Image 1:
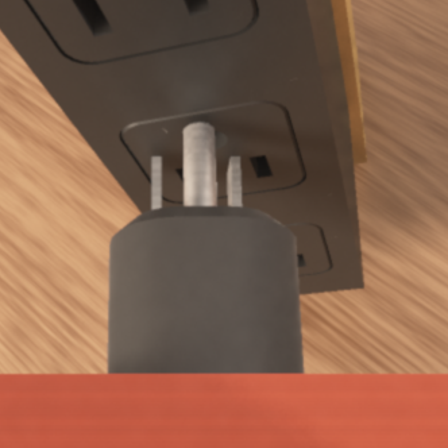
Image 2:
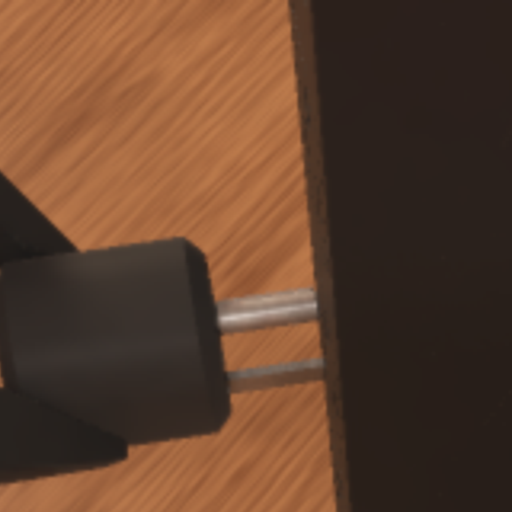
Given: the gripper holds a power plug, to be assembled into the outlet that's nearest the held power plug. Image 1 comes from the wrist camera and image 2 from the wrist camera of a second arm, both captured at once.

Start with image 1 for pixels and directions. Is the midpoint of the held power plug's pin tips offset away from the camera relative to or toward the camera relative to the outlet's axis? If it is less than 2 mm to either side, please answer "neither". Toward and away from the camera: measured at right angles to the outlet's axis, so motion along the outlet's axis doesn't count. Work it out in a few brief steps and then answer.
Image 1: leading end at (196, 148), outlet at (217, 158)
Image 2: leading end at (319, 320), outlet at (328, 352)
Let g be the gap along the axis, d the offset away from image 1's camera, and s the offset to the right in image 1
s ≈ -3.3 mm
In image 1 it looks -1.7 mm out along the axis: 0.87 g + 0.49 d + 0.01 s = -1.7
In image 2 it looks 0.7 mm out along the axis: 1.0 g + 0.04 d - 0.02 s = 0.7
Solving: g = 0.8 mm, d = -4.9 mm
So: toward

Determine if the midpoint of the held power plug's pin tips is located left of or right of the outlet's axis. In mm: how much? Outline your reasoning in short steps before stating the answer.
Leading end at (196, 148), outlet at (217, 158)
Gap along the axis ≈ 0.8 mm
Pushed straight in, it lands at (196, 143)
Its miss has a component of 20.5 px left
Scale that way ≈ 6.19 px/mm
Offset = 20.5 / 6.19 = 3.3 mm
So: left, 3.3 mm

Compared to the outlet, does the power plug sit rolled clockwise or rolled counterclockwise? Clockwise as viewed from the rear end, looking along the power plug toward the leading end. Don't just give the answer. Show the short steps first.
Across its leading end, its midline runs from (151, 148) to (241, 148)
Matched to the outlet, that would run from (154, 155) to (240, 141)
So it's rolled about 18° clockwise
So: clockwise
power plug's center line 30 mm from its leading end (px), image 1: (200, 328)
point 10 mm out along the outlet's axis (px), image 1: (219, 213)
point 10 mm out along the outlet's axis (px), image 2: (270, 360)
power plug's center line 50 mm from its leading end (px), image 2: (24, 365)
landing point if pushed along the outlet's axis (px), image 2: (324, 320)
